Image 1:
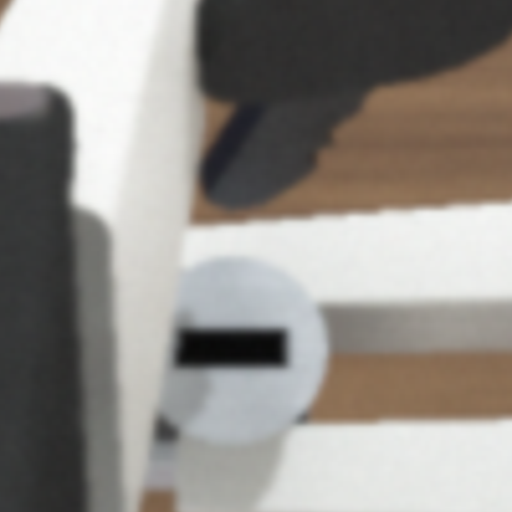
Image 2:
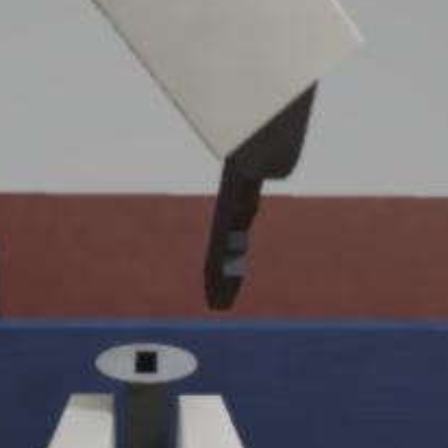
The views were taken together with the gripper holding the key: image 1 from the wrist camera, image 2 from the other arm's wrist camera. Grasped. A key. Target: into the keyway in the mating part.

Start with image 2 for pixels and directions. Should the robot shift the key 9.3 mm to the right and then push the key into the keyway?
No. That move goes the wrong way. Swing the key's tail end 7.4 degrees to the left and 12.8 degrees away from the viewer, pivoting on its tip. Turn it 14.6 degrees clockwise, as seen from its tail end. Shift the key 9.3 mm to the left. Then guide it straight in.

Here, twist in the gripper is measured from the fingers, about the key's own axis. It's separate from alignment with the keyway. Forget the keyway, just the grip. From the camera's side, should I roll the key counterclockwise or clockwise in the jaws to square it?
clockwise
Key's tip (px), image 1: (241, 192)
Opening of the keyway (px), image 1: (232, 348)
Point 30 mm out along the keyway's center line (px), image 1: (249, 243)
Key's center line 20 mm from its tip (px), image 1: (323, 74)
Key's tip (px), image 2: (217, 305)
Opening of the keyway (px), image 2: (146, 362)
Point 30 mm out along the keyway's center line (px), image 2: (148, 136)
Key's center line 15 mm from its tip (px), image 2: (237, 202)
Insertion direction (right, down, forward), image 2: [-0.02, 0.91, 0.42]
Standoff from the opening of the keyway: 8.3 mm
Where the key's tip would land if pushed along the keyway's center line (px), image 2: (215, 363)
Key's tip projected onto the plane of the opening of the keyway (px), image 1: (237, 223)

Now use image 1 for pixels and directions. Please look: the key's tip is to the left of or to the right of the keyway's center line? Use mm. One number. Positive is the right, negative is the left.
0.1
